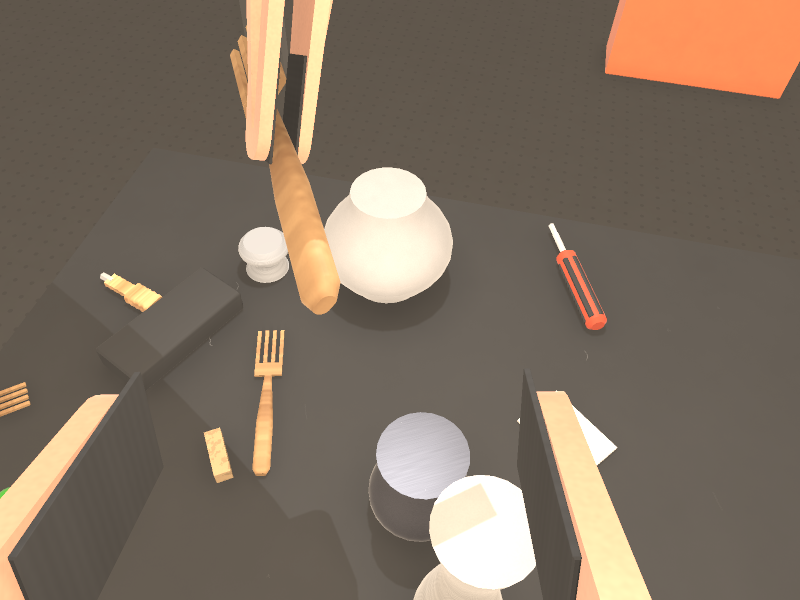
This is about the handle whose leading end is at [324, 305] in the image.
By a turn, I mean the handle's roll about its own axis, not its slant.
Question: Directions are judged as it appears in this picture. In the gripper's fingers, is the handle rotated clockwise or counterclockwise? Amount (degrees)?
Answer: clockwise, 17.7 degrees
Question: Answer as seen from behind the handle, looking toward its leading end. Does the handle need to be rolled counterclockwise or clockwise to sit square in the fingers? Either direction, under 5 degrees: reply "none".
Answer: clockwise
